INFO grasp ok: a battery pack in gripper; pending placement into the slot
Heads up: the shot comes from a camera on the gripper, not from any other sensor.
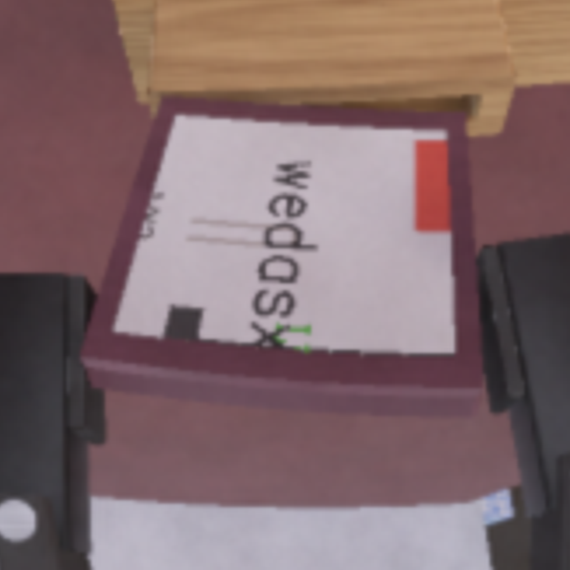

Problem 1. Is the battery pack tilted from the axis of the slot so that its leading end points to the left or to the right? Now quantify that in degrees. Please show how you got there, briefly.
Leading end at [312, 118]
30 mm back along its center line: [293, 275]
If it were straight, that would be at [325, 308]
The difference has a component of 28.6 px to the left
At about 7.92 px/mm, that's 28.6 / 7.92 = 3.6 mm
Its back end leans asin(3.6 / 30) = 7° that way, so its leading end points to the right
So: Right, 7°
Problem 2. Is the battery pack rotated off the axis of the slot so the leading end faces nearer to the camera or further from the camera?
Further
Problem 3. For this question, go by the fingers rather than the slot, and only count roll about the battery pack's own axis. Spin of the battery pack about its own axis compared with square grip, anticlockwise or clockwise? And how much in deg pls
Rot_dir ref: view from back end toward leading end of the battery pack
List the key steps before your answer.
Across its leading end, its midline runs from [169, 107] to [458, 124]
Square in the fingers, that would run from [170, 111] to [458, 121]
So it's rolled about 2° clockwise
So: Clockwise, 2°
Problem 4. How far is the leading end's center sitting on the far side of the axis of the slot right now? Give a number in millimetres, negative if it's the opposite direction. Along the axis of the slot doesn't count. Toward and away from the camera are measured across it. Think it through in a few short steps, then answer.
Leading end at [312, 118], slot at [333, 116]
Gap along the axis ≈ 3.9 mm
Pushed straight in, it lands at [311, 96]
Its miss has a component of 21.8 px nearer to the camera
Scale that way ≈ 3.52 px/mm
Offset = 21.8 / 3.52 = 6.2 mm
So: -6.2
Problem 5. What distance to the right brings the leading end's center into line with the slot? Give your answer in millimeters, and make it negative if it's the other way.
3.0
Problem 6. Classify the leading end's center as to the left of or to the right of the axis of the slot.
Left
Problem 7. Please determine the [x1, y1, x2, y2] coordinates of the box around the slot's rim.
[184, 96, 479, 132]
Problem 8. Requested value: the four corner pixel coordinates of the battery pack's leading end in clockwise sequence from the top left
[168, 96], [460, 113], [457, 135], [171, 118]
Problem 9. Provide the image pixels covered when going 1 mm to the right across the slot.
6.5
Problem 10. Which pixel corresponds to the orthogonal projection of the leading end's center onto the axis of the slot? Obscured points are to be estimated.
[334, 137]
